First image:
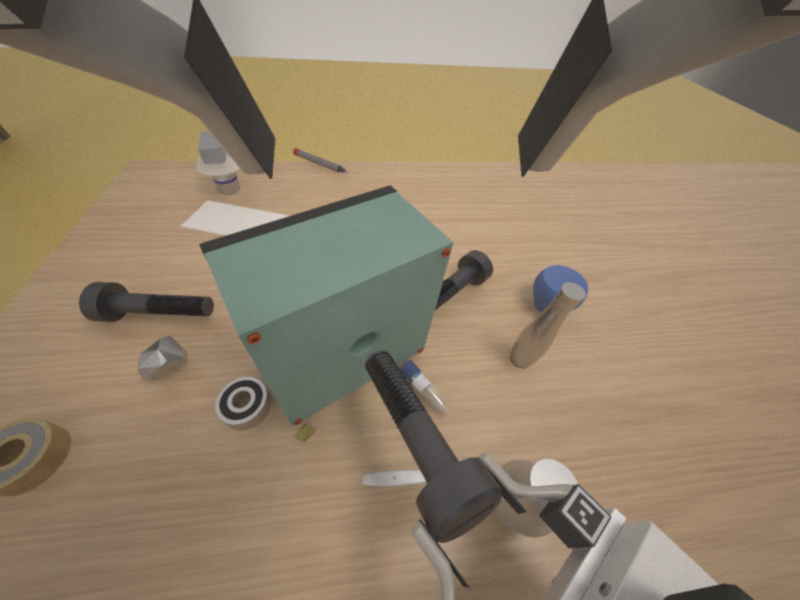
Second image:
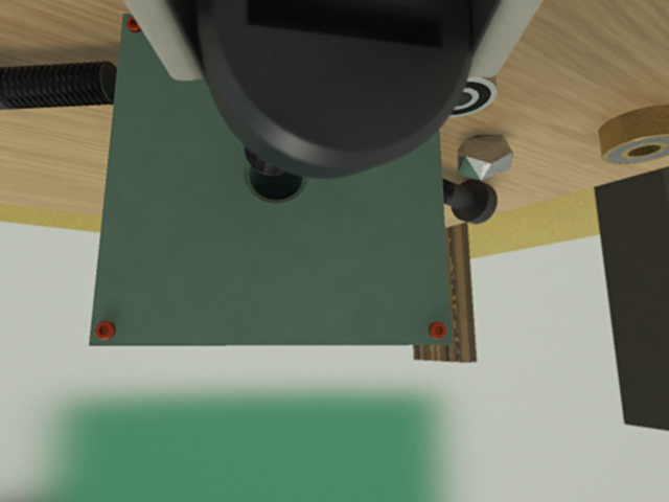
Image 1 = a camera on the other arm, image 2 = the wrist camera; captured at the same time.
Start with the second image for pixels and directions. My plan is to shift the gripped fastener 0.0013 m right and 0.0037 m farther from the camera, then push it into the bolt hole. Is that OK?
Not yet. That move goes the wrong way. Swing the gripped fastener's back end 6 deg left and 16 deg farther from the camera, pivoting on its leading end. Move the gripped fastener 0.0013 m right and 0.0037 m closer to the camera. Then slide it straight in.

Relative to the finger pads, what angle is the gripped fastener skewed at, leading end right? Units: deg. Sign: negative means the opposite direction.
-14

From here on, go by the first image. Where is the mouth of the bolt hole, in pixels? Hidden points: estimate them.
(365, 344)

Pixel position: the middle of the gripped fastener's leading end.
(377, 360)

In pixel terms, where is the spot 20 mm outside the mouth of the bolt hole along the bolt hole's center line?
(380, 366)

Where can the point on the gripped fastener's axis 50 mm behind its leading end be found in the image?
(411, 418)

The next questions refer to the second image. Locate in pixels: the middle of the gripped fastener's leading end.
(270, 148)

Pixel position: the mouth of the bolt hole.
(276, 172)

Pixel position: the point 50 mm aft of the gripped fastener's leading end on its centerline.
(290, 117)

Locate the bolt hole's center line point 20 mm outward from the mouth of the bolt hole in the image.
(274, 151)

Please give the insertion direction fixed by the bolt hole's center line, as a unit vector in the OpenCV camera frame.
[-0.09, 0.19, 0.98]

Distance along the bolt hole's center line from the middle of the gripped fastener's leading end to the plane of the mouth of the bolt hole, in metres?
0.0138 m

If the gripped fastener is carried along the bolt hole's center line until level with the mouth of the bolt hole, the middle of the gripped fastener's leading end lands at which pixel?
(272, 163)

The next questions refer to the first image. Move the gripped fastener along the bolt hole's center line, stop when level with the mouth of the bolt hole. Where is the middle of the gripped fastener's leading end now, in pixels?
(367, 345)
